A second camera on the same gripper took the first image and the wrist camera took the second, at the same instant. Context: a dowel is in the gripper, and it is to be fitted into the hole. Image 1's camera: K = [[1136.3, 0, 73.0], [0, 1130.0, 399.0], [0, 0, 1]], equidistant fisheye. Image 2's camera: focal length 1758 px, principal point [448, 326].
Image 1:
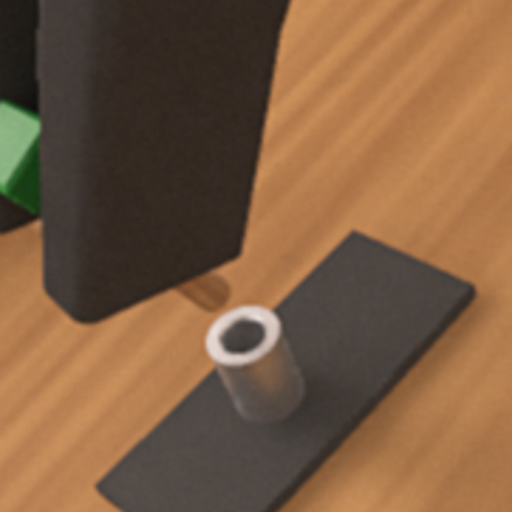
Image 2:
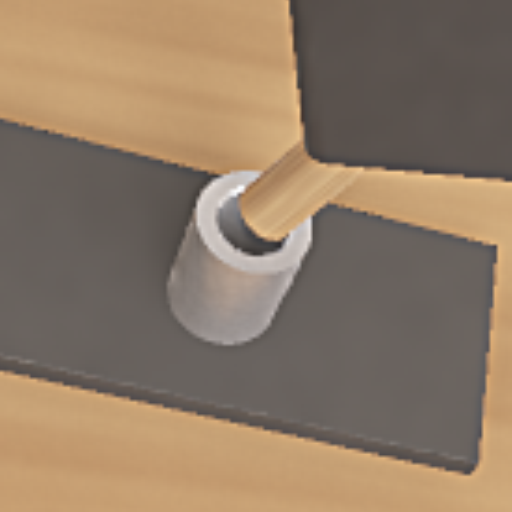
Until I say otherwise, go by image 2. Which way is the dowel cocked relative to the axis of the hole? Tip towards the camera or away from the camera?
towards
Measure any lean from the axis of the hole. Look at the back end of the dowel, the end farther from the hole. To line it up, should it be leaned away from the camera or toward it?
Toward it
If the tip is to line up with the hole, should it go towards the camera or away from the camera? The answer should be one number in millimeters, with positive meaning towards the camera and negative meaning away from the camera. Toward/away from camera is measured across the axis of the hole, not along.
-2.8
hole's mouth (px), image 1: [242, 334]
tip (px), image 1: [213, 294]
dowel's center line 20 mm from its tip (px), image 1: [128, 232]
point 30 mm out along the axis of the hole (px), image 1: [158, 155]
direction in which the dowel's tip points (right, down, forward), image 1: [0.56, 0.26, 0.79]
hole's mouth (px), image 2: [254, 221]
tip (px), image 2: [265, 212]
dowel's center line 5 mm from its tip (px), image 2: [304, 180]
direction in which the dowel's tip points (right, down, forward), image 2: [-0.64, 0.44, 0.63]
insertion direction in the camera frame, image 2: [-0.32, 0.46, 0.83]
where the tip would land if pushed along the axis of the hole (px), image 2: [247, 250]
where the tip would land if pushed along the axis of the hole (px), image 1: [228, 325]
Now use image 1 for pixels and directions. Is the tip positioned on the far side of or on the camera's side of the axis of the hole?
far side
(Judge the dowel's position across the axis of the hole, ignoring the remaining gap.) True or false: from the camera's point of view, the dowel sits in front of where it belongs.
False
